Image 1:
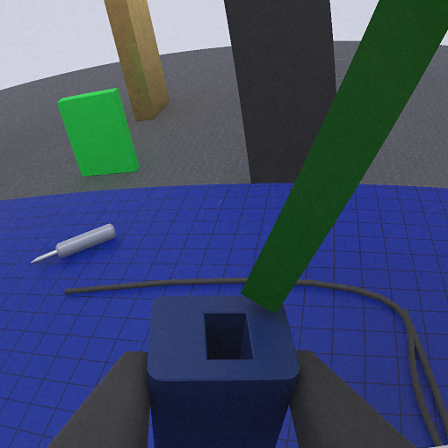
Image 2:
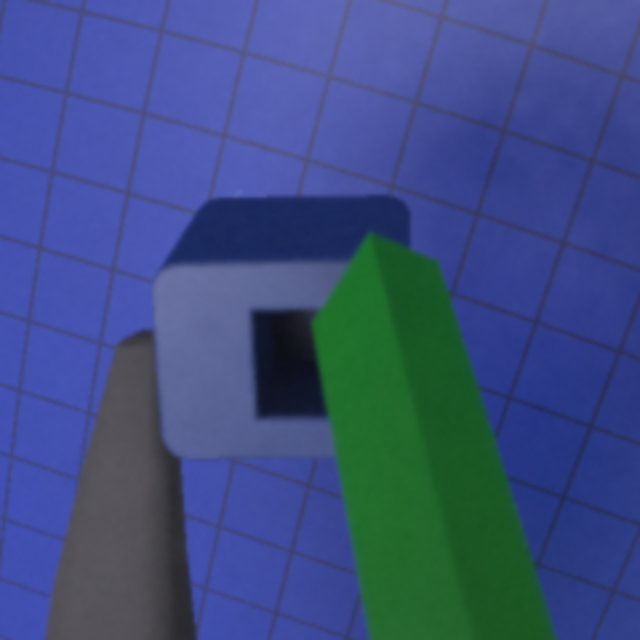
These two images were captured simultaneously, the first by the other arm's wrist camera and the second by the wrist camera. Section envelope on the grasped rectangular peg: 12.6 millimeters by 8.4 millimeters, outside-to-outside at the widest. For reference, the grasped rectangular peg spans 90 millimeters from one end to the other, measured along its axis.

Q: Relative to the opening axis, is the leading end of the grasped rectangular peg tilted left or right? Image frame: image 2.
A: left

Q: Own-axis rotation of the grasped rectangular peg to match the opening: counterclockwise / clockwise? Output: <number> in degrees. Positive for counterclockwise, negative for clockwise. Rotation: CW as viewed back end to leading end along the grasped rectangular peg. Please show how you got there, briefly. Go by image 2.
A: Across its leading end, its midline runs from (339, 276) to (407, 303)
Matched to the opening, that would run from (334, 293) to (412, 287)
So it's rolled about 29° clockwise
Answer: 29

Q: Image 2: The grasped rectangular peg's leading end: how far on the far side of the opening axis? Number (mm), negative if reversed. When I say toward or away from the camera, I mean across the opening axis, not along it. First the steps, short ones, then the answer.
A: Image 2: leading end at (374, 290), opening at (292, 365)
Image 1: leading end at (269, 283), opening at (227, 334)
Let g be the gap along the axis, d the offset away from image 2's camera, and s the offset to the right in image 2
s ≈ 7.3 mm
In image 2 it looks -9.9 mm out along the axis: 0.35 g + 0.93 d - 0.06 s = -9.9
In image 1 it looks 11.5 mm out along the axis: 0.71 g - 0.7 d - 0.03 s = 11.5
Solving: g = 4.7 mm, d = -12.0 mm
Answer: -12.0

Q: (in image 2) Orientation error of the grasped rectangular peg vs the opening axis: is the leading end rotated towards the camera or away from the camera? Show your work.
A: Leading end at (374, 290)
30 mm back along its center line: (418, 473)
If it were straight, that would be at (363, 389)
The difference has a component of 80.1 px away from the camera
At about 10.46 px/mm, that's 80.1 / 10.46 = 7.7 mm
Its back end leans asin(7.7 / 30) = 15° that way, so its leading end points towards the camera
Answer: towards

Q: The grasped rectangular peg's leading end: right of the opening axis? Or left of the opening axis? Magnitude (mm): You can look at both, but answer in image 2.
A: 7.3 mm right

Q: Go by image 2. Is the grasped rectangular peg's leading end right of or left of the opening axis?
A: right
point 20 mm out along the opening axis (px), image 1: (236, 251)
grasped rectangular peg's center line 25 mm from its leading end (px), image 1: (315, 202)
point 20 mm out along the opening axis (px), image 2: (276, 434)
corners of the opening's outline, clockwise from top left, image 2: (251, 311), (330, 310), (333, 418), (256, 419)
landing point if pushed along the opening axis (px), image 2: (375, 278)
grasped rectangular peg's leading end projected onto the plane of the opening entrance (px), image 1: (266, 300)

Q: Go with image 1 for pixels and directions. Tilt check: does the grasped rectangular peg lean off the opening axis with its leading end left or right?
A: left
